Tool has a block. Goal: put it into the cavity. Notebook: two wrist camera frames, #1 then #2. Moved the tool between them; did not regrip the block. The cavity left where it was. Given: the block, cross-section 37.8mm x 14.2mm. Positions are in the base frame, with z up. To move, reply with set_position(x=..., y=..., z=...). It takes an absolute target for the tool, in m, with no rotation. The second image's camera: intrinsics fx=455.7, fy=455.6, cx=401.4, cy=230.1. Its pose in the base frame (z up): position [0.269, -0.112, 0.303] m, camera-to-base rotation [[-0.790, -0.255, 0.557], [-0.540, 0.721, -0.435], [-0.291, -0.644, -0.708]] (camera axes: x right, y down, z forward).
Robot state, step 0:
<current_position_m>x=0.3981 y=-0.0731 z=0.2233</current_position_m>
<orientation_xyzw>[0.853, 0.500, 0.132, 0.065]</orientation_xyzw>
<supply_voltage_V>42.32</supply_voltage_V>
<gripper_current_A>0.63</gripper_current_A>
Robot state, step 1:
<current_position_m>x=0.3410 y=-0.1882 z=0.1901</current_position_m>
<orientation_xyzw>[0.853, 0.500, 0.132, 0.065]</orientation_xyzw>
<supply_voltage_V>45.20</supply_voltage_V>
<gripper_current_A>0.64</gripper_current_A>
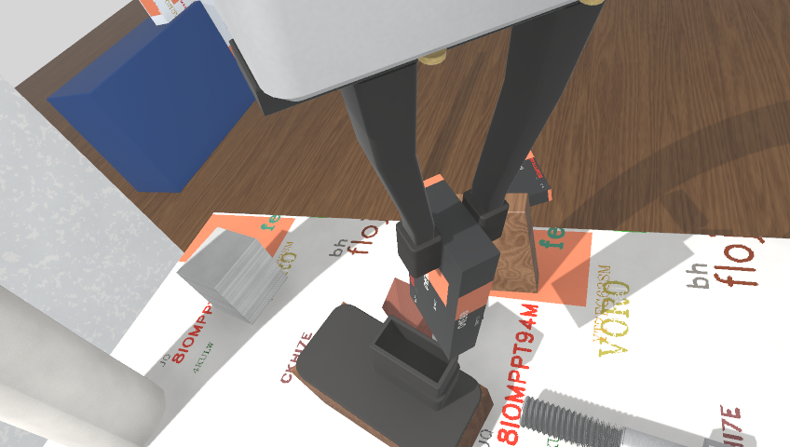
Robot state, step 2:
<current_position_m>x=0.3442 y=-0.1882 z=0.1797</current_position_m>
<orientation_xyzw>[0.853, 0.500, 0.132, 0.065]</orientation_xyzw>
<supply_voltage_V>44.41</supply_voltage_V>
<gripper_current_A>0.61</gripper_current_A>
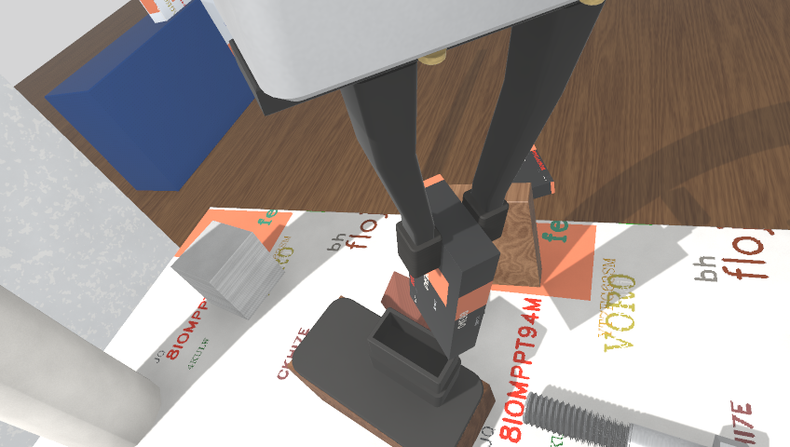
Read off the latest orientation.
[0.853, 0.500, 0.132, 0.065]
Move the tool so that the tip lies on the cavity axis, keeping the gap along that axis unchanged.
set_position(x=0.3546, y=-0.1782, z=0.1829)
